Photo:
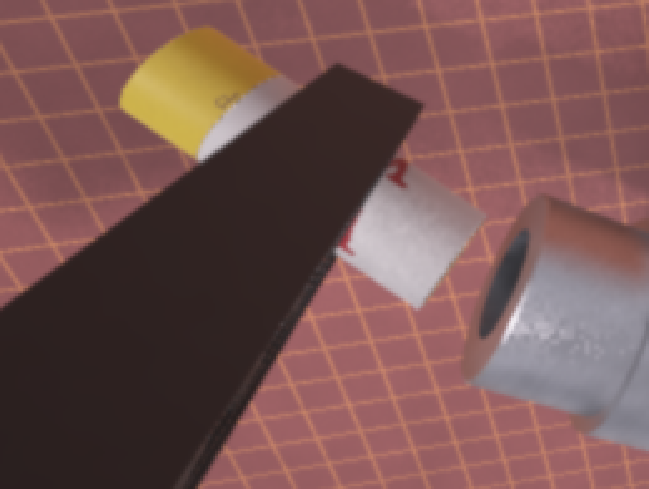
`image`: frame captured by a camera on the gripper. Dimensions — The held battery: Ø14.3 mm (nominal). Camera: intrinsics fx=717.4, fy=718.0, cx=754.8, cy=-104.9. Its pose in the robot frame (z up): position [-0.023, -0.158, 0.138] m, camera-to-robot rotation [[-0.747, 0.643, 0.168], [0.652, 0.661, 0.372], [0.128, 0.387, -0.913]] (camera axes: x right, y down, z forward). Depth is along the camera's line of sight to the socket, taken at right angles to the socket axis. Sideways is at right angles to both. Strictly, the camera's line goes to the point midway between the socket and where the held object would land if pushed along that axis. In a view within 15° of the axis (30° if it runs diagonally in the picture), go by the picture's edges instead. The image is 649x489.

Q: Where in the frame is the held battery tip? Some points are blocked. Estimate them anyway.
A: (455, 261)
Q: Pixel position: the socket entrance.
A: (504, 281)
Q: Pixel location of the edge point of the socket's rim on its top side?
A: (526, 228)
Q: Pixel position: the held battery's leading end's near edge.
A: (456, 258)
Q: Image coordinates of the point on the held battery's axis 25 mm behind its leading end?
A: (313, 164)
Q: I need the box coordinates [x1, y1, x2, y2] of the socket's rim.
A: [478, 228, 529, 339]
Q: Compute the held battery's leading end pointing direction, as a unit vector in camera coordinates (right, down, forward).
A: [0.82, 0.58, 0.02]
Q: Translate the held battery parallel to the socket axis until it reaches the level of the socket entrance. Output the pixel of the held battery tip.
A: (506, 278)
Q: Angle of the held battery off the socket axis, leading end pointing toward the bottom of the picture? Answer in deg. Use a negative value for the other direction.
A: 13.7
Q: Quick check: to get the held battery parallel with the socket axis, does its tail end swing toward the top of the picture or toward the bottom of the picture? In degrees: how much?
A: Down, 13.7°
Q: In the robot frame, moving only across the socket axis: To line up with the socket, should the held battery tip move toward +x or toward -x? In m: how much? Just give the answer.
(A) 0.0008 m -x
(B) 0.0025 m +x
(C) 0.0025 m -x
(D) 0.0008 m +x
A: D
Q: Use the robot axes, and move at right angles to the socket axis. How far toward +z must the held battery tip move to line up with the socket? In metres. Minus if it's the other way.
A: 0.0000
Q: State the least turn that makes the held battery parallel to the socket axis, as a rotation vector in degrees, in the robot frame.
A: [-17, -5, 0]
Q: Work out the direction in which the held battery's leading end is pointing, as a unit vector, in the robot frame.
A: [-0.24, 0.92, 0.31]
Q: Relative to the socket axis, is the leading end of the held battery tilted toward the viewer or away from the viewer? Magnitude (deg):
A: Toward, 11.5°
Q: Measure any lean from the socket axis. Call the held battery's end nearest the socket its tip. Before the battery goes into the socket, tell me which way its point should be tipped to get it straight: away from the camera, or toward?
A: Away
